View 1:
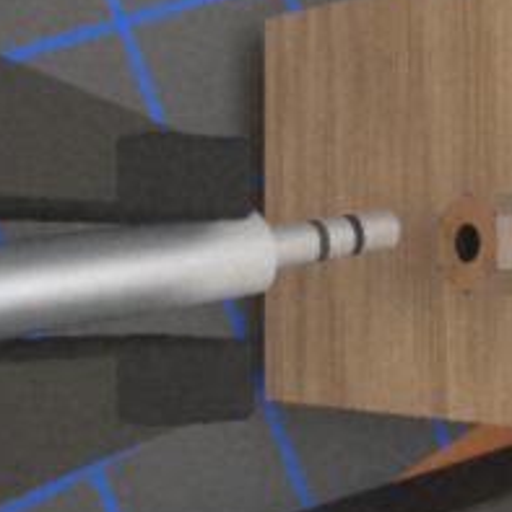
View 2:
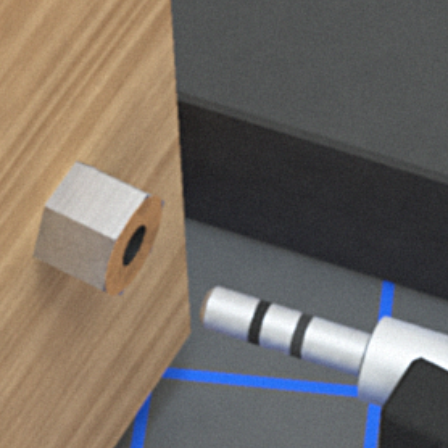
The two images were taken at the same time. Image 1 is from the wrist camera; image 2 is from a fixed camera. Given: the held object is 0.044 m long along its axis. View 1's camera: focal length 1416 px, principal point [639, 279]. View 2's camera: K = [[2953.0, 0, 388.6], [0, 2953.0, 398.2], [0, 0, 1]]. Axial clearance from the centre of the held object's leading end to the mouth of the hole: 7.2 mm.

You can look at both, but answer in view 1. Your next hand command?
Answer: Swing the held object's rear end 8.9° toward the top of the picture, pivoting on its tip. Shift the held object 1 mm toward the bottom of the picture and 2 mm toward the viewer. Then guide it straight in.
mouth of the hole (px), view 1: [467, 243]
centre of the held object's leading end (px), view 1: [391, 228]
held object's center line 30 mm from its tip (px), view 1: [58, 281]
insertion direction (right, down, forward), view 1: [0.69, 0.00, 0.72]
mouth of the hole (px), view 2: [133, 245]
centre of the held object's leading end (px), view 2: [205, 305]
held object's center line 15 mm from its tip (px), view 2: [384, 361]
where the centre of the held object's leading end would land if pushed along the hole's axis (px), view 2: [127, 267]
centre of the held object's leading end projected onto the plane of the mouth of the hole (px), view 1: [456, 230]
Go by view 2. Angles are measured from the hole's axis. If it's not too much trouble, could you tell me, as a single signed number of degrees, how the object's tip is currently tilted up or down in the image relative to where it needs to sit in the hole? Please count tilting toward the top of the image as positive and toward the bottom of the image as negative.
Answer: -8.2°
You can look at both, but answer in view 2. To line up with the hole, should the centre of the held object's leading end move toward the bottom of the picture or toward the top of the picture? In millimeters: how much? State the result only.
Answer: up, 2 mm
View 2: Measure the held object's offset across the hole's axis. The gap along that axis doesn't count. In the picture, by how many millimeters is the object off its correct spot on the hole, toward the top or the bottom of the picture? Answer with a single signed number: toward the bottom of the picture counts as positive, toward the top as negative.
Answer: +2 mm
